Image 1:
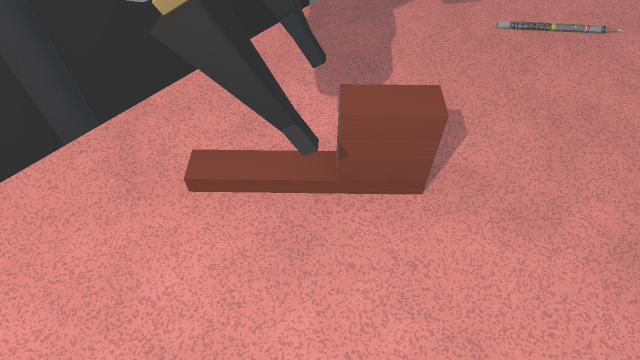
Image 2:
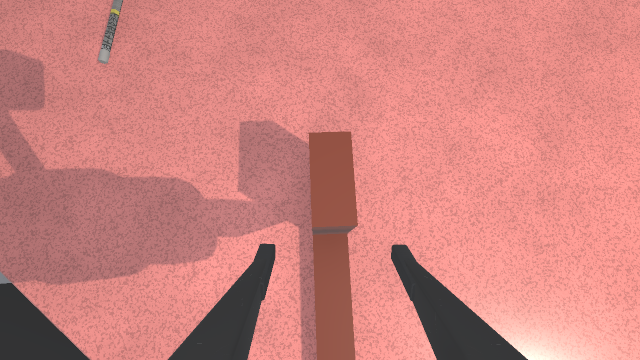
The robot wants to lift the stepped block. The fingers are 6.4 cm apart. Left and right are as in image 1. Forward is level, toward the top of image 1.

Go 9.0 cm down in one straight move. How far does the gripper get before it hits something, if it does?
About 6.5 cm
